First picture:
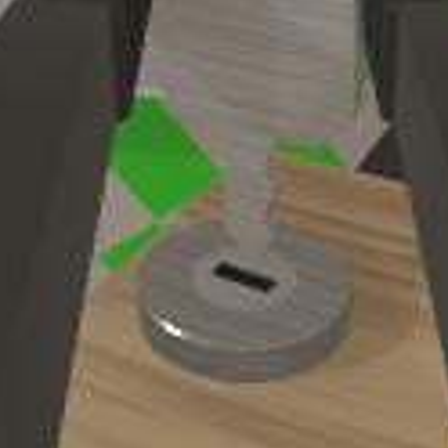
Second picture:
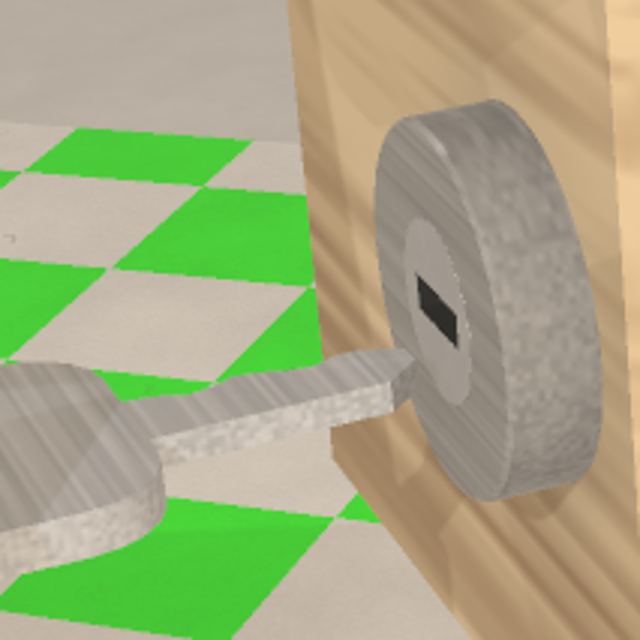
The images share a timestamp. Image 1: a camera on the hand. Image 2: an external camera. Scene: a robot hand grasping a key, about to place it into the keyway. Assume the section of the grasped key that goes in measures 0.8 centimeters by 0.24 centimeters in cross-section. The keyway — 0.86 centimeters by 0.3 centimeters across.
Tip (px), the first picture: (256, 249)
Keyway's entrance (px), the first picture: (244, 277)
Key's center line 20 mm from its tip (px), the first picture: (254, 134)
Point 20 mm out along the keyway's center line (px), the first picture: (244, 166)
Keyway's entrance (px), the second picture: (437, 311)
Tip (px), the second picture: (411, 368)
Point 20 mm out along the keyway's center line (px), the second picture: (174, 368)
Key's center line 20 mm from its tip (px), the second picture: (150, 430)
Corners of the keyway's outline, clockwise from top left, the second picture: (416, 271), (456, 313), (459, 351), (419, 308)
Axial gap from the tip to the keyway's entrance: 2.4 mm
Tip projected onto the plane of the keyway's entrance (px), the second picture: (443, 361)
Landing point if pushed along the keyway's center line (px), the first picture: (256, 261)
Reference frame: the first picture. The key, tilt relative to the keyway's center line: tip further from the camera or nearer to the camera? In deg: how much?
Nearer, 1.0 deg
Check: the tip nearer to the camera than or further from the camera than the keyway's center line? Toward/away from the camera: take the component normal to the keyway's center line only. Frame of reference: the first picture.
Further
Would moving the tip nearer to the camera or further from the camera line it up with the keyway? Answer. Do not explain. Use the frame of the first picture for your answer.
Nearer
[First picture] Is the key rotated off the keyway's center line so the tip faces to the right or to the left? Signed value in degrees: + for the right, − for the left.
1.0
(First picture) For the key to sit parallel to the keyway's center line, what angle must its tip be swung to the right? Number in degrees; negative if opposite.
-1.0
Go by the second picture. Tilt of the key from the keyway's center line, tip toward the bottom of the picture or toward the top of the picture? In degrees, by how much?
Up, 0.9 deg
